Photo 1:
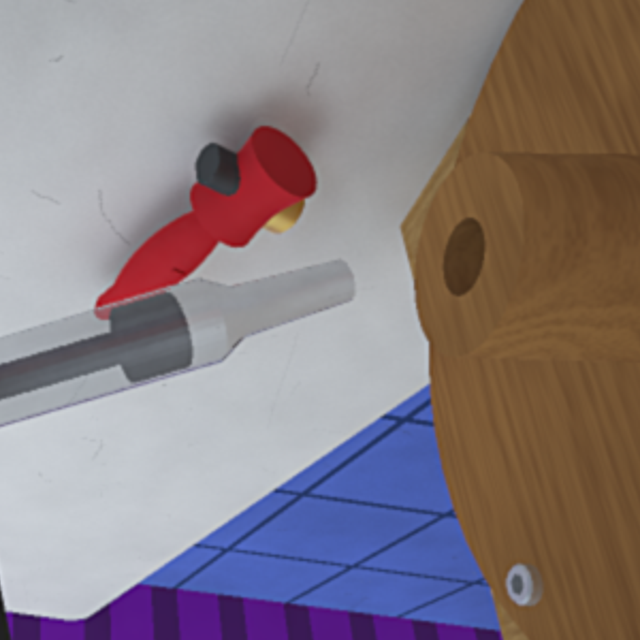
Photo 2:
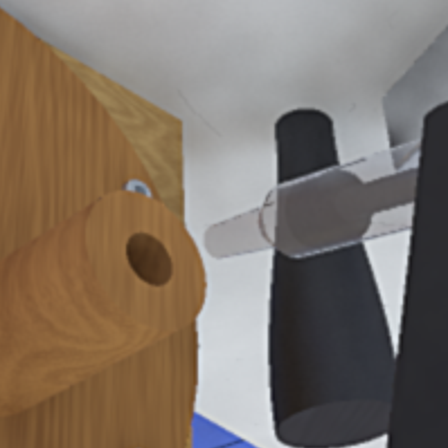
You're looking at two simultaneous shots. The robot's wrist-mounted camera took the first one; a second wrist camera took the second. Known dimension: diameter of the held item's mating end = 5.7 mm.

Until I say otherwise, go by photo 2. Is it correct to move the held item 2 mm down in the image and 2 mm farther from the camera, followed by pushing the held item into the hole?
No. That move goes the wrong way. Tilt the held item's back end 8° up in the image and 17° farther from the camera, pivoting on its tip. Move the held item 2 mm up in the image and 2 mm farther from the camera. Then guide it straight in.
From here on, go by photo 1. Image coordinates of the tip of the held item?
(343, 280)
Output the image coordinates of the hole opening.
(463, 257)
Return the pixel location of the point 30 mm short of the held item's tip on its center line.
(70, 361)
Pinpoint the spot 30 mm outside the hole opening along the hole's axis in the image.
(175, 251)
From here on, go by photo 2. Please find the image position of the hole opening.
(149, 259)
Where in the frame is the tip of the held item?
(217, 241)
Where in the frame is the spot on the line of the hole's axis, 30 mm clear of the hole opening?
(317, 163)
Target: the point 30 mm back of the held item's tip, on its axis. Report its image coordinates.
(383, 194)
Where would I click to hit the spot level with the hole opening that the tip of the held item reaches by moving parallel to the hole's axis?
(149, 279)
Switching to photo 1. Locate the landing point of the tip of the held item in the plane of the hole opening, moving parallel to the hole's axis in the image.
(469, 283)
